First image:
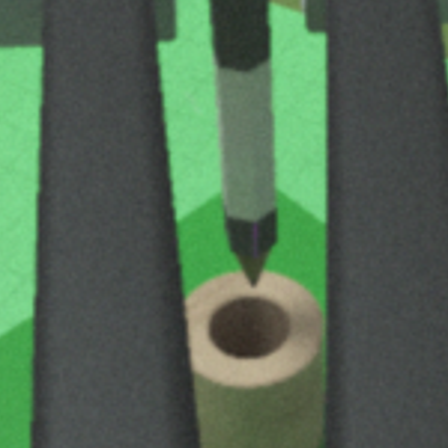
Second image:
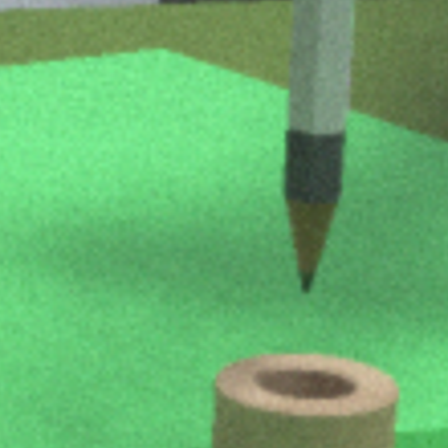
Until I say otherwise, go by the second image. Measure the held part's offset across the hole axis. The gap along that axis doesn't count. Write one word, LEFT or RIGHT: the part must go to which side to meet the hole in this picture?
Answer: RIGHT

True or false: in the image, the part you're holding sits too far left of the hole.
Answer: True

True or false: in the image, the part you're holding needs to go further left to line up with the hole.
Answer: False
